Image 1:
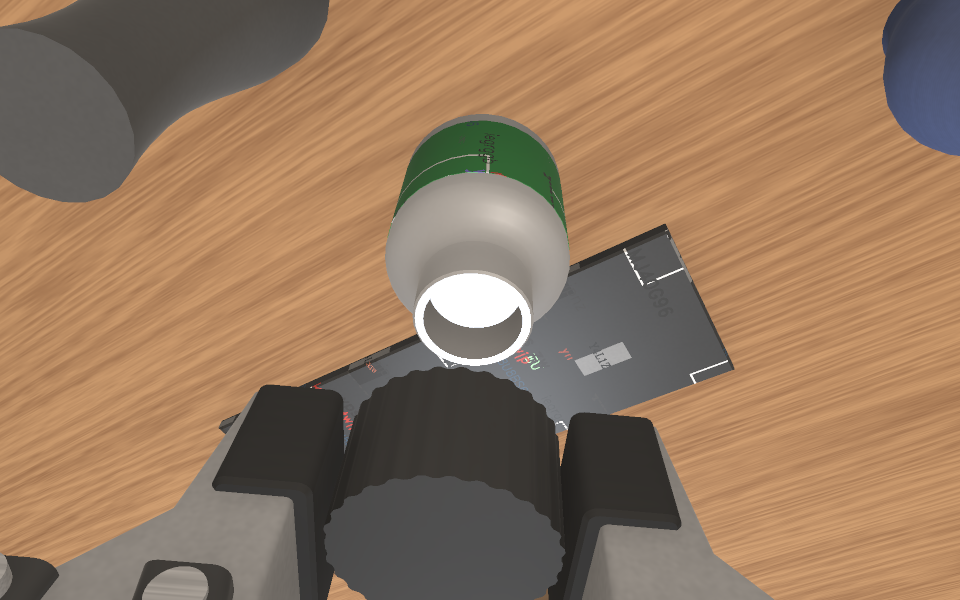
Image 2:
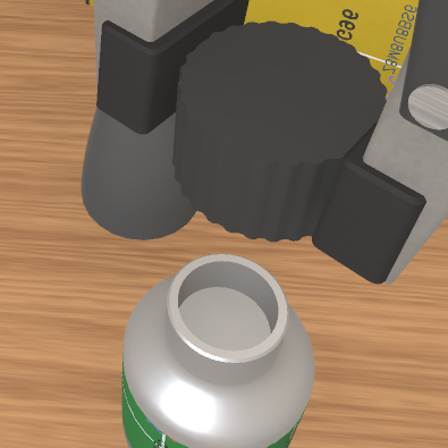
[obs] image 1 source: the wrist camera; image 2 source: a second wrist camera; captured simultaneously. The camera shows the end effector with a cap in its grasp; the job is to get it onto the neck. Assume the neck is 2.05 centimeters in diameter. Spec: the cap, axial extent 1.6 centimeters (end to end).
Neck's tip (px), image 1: [472, 321]
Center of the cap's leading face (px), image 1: [454, 444]
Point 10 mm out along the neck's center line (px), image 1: [469, 360]
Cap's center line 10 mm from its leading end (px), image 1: [447, 510]
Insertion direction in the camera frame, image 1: [0.04, -0.59, 0.81]
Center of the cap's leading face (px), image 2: [264, 165]
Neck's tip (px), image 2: [227, 304]
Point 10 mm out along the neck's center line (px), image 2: [234, 272]
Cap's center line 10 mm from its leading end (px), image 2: [274, 117]
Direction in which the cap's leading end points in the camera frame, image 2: [0.06, 0.69, 0.72]
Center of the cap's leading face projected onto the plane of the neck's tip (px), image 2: [238, 280]
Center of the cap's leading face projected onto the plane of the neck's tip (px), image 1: [467, 297]
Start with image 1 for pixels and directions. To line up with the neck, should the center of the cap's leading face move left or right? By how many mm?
1 mm right
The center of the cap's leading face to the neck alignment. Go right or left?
Right
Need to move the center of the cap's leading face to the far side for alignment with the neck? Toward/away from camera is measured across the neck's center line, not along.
Yes
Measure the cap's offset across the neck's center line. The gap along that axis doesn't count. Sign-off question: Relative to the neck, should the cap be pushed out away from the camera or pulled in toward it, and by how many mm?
Out away from the camera, 5 mm
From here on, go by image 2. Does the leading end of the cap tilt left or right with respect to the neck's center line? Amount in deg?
1° right
